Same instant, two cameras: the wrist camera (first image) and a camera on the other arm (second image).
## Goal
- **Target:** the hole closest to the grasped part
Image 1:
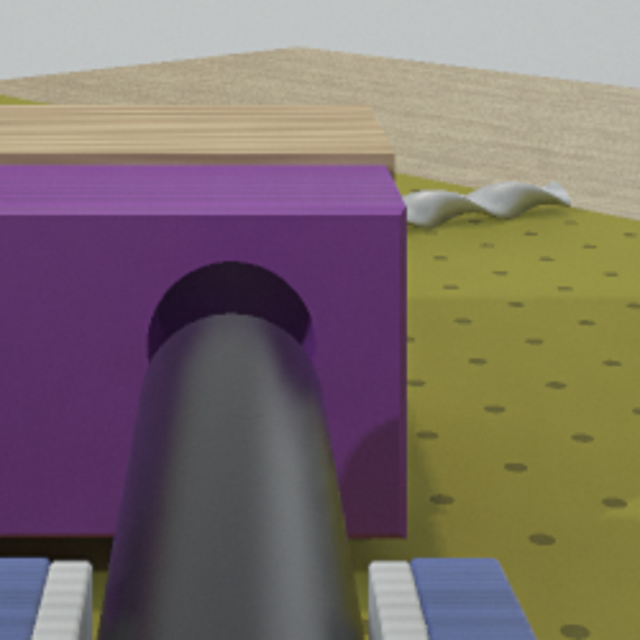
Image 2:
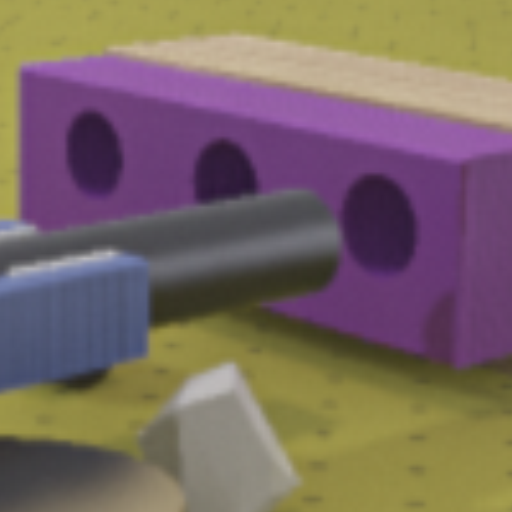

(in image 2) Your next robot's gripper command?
It's lined up and straight, so slide it straight in.
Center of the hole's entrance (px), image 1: (231, 345)
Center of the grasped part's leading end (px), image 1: (231, 406)
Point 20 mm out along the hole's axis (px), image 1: (231, 419)
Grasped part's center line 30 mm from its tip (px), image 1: (230, 564)
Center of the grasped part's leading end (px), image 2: (303, 241)
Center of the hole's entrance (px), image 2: (378, 226)
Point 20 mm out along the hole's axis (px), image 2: (286, 244)
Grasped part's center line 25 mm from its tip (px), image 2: (178, 266)
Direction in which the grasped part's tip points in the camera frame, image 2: [0.75, -0.13, 0.65]
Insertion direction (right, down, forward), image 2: [0.75, -0.13, 0.65]
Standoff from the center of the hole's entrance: 16 mm
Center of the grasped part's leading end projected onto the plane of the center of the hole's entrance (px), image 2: (378, 226)
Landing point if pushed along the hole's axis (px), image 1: (231, 346)
